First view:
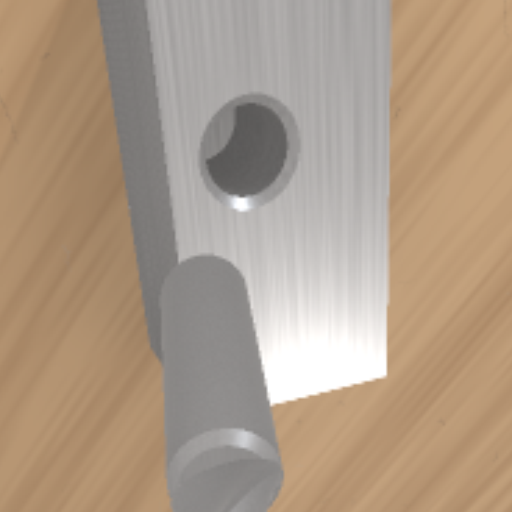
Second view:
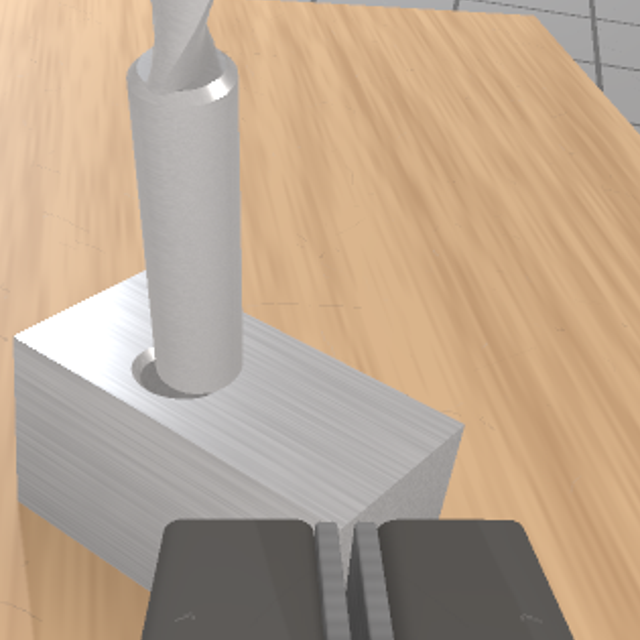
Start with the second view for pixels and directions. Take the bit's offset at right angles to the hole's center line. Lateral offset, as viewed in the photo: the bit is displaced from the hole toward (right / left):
Right
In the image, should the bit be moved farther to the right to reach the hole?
No
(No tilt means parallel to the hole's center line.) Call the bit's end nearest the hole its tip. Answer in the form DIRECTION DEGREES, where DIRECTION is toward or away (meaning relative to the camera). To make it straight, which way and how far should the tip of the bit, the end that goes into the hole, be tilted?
toward 13
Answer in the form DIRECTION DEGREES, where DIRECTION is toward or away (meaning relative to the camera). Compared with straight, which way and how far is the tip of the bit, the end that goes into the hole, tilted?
away 13
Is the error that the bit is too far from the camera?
No
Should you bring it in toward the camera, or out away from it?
Out away from it
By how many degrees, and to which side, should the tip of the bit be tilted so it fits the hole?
6° to the left
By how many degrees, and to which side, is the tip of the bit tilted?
6° to the right
